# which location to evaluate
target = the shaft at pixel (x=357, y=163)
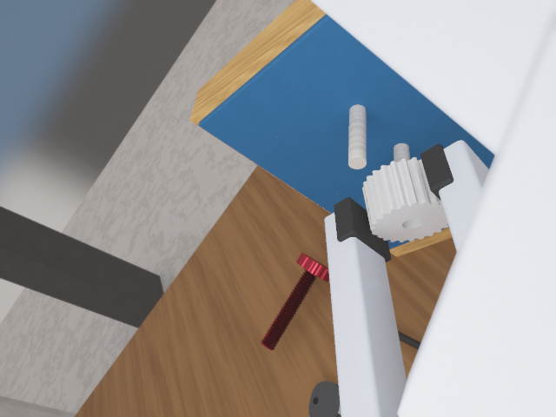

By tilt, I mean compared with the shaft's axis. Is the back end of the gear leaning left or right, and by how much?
Right, 9°

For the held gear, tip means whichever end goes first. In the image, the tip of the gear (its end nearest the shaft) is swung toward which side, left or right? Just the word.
left

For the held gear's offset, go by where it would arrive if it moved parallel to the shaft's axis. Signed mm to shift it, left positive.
14.3 mm

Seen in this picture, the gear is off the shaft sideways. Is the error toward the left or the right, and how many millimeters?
Toward the right, 14.3 mm

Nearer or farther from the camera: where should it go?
farther

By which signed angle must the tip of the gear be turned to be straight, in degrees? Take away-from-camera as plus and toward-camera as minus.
+7°

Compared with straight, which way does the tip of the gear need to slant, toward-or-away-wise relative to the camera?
Away from the camera

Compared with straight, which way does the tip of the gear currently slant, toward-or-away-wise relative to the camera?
Toward the camera
